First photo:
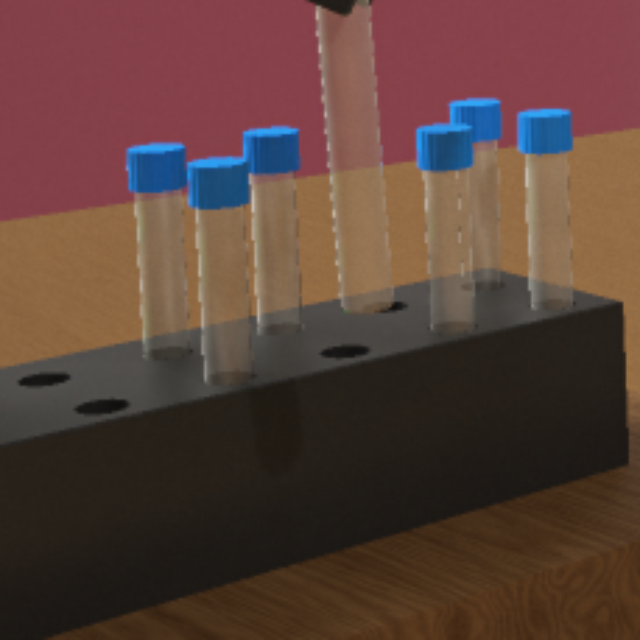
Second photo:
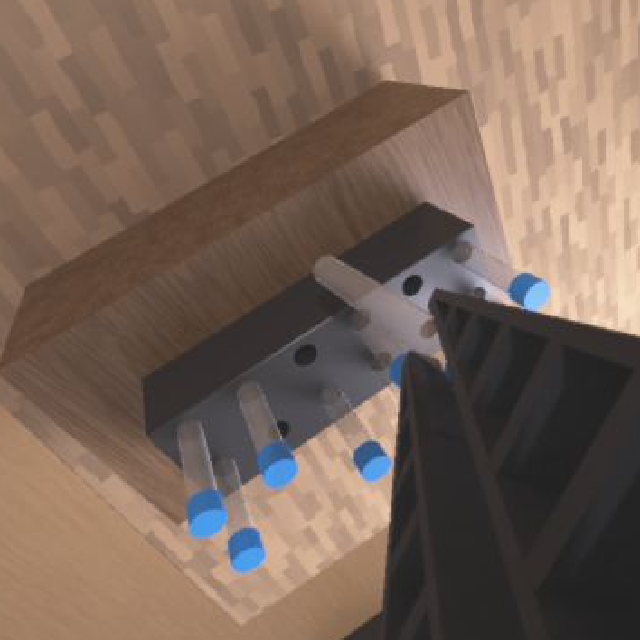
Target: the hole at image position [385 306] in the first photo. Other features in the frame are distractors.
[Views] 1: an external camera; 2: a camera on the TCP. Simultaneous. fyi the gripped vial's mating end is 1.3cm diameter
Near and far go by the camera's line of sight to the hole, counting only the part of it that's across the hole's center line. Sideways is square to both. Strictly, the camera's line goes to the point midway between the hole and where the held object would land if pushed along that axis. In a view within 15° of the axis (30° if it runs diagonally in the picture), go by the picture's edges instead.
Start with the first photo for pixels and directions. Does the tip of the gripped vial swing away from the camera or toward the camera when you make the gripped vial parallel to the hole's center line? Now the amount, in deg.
Toward, 7°

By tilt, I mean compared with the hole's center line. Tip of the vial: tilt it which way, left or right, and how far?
2° to the left

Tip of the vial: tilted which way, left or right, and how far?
2° to the right

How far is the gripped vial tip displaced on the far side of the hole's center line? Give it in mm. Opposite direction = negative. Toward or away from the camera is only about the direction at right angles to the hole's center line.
-115
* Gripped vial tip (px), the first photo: (367,306)
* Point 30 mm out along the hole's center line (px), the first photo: (380,210)
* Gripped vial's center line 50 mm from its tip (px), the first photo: (351,112)
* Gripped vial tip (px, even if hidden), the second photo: (325,268)
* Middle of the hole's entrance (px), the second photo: (278,430)
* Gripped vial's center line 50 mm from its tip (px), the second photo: (383,306)
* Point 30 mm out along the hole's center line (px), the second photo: (295,469)
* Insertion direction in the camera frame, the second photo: [-0.39, -0.39, 0.84]
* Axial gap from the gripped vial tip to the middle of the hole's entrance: 28 mm
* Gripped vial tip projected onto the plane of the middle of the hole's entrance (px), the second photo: (304,247)
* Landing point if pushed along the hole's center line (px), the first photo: (372,416)

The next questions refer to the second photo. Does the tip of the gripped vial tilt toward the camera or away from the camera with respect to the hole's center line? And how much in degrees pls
Away, 5°

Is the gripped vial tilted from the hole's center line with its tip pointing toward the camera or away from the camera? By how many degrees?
Away, 5°
